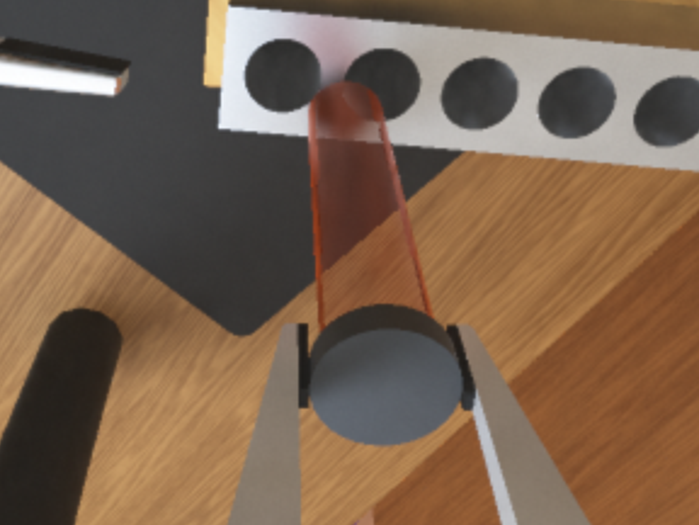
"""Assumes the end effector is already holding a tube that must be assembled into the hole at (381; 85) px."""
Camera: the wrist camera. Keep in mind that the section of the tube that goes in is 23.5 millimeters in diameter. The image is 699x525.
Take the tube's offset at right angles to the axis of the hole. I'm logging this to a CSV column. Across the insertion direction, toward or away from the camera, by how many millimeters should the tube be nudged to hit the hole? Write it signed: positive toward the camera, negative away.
4.7
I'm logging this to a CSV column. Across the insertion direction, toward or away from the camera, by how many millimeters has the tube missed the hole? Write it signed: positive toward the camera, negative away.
-4.7
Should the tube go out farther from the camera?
No
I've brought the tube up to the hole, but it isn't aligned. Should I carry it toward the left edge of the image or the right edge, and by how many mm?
The right edge, 13.5 mm
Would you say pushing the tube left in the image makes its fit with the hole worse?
Yes
